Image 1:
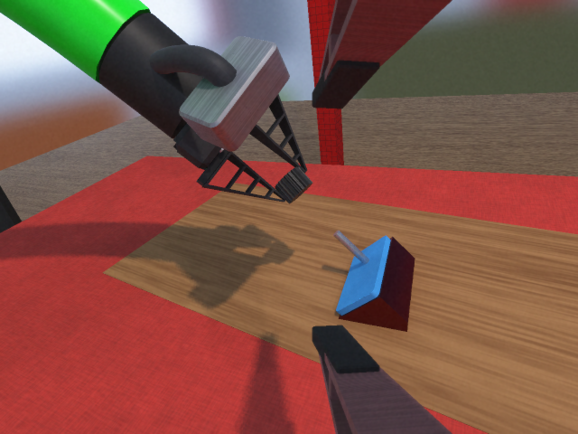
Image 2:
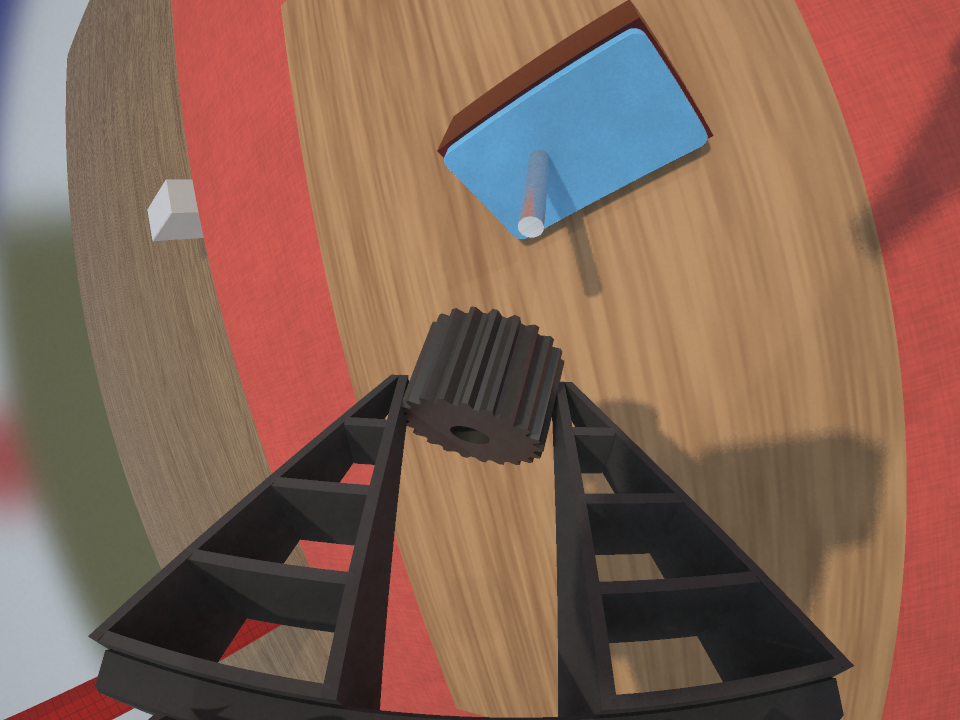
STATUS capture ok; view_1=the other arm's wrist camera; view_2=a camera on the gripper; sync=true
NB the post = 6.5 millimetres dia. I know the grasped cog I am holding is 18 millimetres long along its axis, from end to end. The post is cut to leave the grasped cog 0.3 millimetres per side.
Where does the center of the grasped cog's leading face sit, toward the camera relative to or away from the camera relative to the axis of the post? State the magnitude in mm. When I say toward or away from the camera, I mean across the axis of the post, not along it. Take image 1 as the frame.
2.7 mm toward

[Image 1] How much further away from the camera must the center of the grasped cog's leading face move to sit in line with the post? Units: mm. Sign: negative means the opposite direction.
2.7

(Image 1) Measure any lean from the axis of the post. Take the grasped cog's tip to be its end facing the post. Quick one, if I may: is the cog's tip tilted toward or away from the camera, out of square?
Toward

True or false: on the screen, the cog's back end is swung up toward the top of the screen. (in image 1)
True
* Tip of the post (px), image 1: [335, 232]
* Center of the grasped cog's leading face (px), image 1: [301, 193]
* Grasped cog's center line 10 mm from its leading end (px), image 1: [292, 184]
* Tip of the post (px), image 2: [530, 227]
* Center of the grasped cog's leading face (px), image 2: [496, 349]
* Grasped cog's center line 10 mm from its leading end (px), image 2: [481, 396]
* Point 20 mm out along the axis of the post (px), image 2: [523, 280]
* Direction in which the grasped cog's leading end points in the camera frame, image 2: [0.26, -0.84, 0.47]
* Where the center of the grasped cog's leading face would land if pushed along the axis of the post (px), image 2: [518, 214]
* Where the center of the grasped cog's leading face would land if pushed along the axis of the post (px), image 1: [339, 229]
